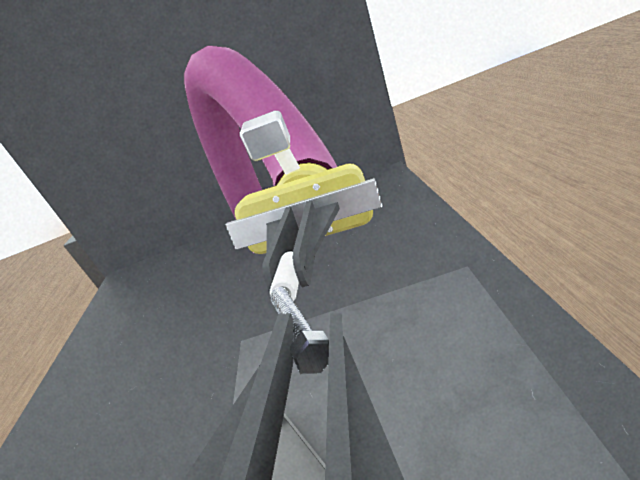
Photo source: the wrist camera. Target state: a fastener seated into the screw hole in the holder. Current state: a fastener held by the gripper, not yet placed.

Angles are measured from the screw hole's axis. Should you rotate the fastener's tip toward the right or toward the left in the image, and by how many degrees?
Toward the right, 20.5°

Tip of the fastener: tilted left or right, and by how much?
Left by 20.5°

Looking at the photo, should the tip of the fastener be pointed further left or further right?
It should be pointed further right.

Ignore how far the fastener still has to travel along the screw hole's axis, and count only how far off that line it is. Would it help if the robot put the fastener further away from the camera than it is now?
Yes

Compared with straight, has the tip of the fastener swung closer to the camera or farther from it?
farther
